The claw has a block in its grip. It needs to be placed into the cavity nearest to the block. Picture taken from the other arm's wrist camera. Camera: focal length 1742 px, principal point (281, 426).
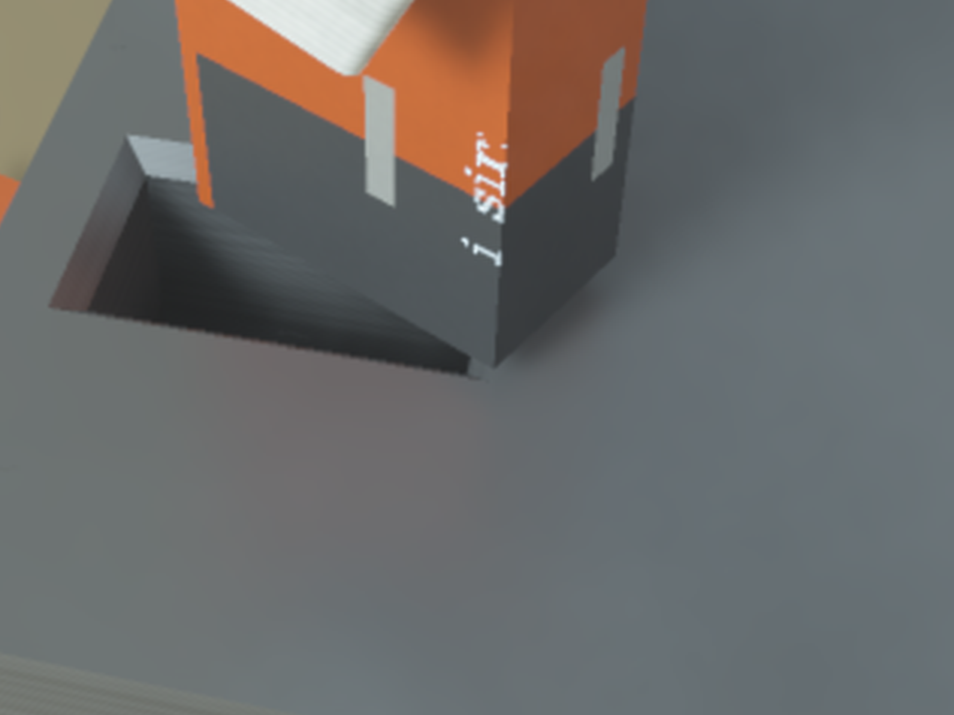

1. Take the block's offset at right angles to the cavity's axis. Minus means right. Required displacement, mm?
7.6 mm
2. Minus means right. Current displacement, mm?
-7.6 mm
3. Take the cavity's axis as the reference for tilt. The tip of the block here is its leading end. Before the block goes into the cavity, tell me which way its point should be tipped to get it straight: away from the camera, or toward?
Away
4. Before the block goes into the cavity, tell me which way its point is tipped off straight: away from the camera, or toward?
Toward
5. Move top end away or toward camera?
toward
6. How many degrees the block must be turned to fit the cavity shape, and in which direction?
27° counterclockwise
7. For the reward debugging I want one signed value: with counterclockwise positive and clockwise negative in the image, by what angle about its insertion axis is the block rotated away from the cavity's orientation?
-27°
